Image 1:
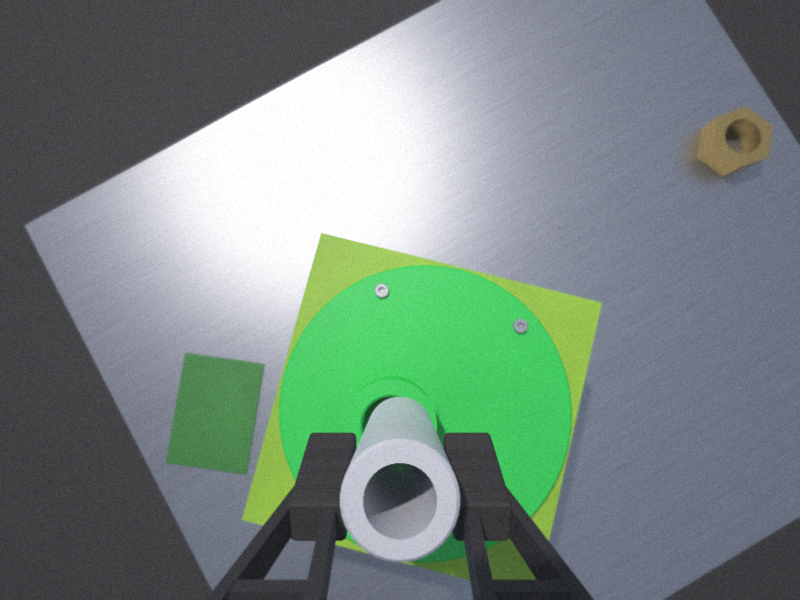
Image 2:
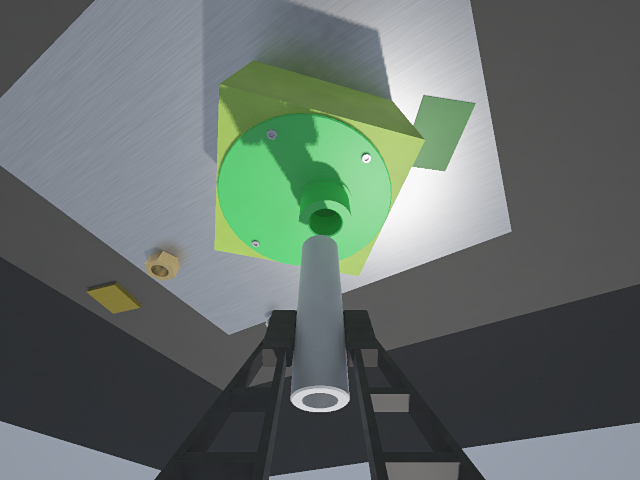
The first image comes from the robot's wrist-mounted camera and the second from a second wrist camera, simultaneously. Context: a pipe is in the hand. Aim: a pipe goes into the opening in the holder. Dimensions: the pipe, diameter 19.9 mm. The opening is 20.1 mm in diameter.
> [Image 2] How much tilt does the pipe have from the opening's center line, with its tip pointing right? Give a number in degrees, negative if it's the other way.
0

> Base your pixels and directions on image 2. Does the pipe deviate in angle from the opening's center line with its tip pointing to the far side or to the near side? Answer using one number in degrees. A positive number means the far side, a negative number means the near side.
0

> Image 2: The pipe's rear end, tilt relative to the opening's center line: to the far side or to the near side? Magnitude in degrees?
0°

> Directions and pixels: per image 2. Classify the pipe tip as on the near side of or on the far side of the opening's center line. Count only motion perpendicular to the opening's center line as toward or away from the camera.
far side

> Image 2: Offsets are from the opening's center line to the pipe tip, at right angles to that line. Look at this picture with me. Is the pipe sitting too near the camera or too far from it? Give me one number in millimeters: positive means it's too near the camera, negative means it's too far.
-2.0 mm
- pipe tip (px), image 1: [399, 429]
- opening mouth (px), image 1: [390, 425]
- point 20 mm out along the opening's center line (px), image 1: [389, 435]
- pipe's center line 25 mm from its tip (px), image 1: [399, 443]
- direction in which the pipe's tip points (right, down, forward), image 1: [0.00, 0.09, 1.00]
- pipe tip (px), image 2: [320, 249]
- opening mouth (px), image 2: [325, 223]
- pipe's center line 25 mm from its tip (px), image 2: [320, 283]
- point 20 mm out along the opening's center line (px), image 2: [325, 244]
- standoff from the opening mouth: 21.6 mm
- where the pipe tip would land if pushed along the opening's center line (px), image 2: [320, 226]
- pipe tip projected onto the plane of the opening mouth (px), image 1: [399, 419]
